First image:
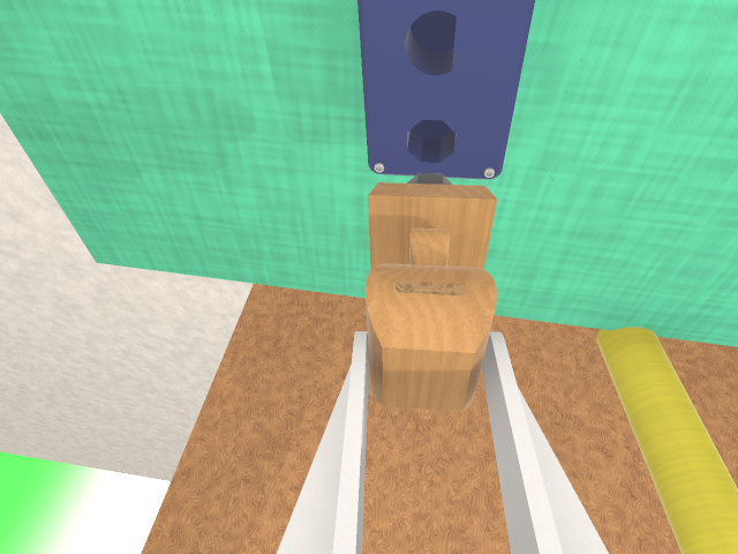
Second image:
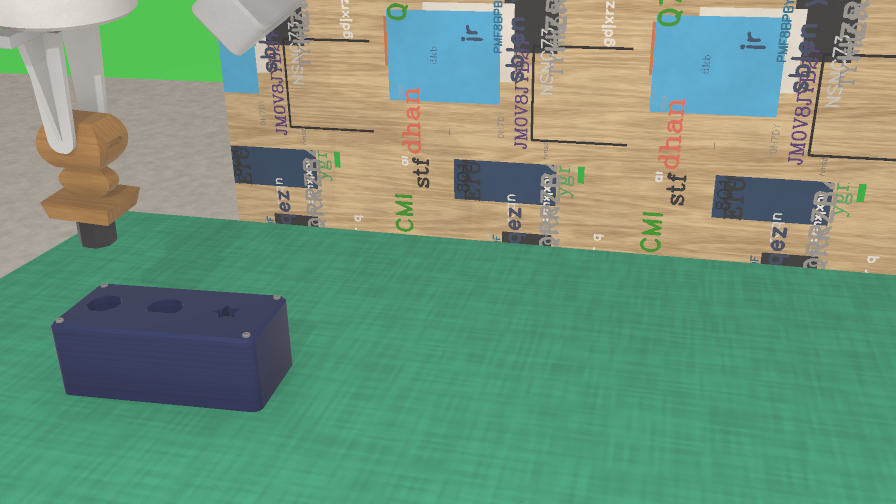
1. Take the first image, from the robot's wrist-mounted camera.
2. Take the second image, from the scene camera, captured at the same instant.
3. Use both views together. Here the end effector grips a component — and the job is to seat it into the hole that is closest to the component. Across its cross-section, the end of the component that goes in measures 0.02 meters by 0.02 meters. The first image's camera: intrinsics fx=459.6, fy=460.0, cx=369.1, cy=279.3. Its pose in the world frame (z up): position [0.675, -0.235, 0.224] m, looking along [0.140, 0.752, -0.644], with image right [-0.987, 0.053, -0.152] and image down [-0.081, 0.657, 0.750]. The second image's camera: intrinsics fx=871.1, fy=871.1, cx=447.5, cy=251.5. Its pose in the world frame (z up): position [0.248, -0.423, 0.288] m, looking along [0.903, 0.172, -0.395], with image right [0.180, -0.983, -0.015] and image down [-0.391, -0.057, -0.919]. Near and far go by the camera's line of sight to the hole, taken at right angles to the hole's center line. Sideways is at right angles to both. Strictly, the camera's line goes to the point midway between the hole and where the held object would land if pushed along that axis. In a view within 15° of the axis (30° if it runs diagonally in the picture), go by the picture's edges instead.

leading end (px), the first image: [428, 196]
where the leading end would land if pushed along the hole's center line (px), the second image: [110, 304]
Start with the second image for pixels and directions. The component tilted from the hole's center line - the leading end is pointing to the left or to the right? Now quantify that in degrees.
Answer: 2° left
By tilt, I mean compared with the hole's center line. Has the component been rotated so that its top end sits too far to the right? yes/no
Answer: yes
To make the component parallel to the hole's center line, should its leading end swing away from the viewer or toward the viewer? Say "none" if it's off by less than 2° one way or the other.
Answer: toward
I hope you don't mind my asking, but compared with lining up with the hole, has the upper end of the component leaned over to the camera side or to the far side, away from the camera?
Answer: Camera side
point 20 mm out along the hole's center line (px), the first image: [427, 170]
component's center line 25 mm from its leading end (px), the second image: [92, 202]
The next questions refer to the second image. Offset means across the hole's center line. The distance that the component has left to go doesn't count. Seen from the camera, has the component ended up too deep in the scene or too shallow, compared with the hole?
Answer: Too shallow
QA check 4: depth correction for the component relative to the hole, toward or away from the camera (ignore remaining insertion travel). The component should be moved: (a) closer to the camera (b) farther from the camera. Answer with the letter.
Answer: b
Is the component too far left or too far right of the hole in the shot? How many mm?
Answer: Right, 3.0 mm
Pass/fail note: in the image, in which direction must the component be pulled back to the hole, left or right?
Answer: Left
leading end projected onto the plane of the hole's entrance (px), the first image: [435, 132]
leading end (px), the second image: [98, 241]
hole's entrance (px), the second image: [104, 303]
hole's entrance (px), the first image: [430, 142]
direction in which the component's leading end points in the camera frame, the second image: [-0.04, 0.89, 0.45]
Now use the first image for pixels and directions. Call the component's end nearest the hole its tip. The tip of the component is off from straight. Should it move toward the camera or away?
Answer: toward
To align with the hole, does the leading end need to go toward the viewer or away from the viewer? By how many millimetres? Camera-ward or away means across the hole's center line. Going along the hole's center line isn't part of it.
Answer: 4.8 mm away
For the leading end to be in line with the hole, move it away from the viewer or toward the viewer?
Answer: away
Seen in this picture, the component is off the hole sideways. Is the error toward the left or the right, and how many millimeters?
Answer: Toward the right, 1.5 mm
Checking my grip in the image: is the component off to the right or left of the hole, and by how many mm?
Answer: Right, 1.5 mm
